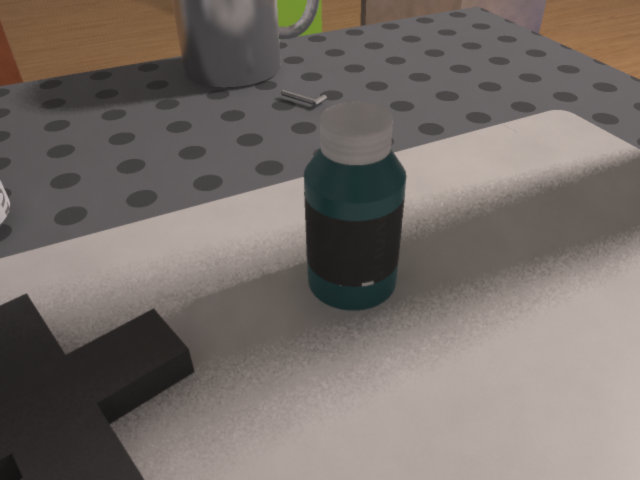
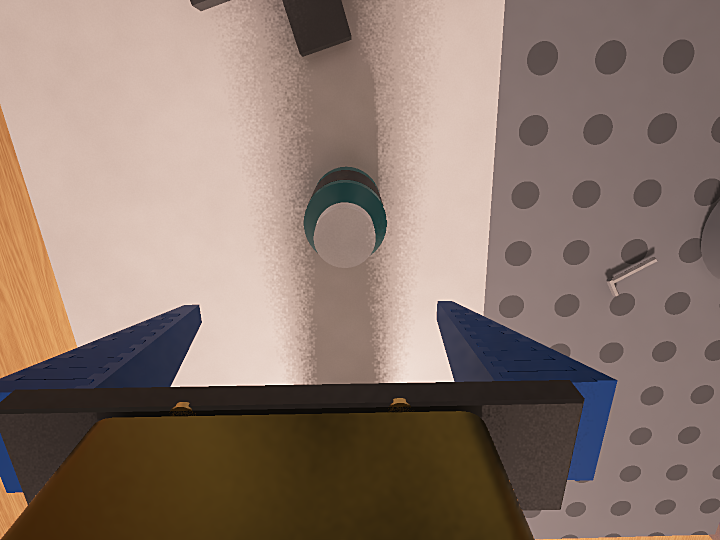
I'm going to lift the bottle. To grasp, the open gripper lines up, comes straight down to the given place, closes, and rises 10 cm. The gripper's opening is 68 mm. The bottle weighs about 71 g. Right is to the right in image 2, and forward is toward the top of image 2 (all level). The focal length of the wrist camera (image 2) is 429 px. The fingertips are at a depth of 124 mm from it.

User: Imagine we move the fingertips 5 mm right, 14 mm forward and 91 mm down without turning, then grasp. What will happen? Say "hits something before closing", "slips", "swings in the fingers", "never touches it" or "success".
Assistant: slips

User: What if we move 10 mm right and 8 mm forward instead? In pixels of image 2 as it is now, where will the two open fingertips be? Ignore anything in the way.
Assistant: (231, 289) and (472, 285)

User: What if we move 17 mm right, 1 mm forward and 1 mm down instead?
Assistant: (258, 308) and (493, 305)

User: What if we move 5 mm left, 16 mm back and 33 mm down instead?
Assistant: (221, 311) and (403, 308)

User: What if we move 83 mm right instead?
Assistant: (487, 311) and (718, 307)

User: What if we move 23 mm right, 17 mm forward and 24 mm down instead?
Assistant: (289, 233) and (496, 231)

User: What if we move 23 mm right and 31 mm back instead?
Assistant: (286, 401) and (502, 397)

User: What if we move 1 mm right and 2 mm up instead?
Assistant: (200, 316) and (440, 312)

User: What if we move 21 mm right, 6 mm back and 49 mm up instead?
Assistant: (229, 459) and (592, 451)
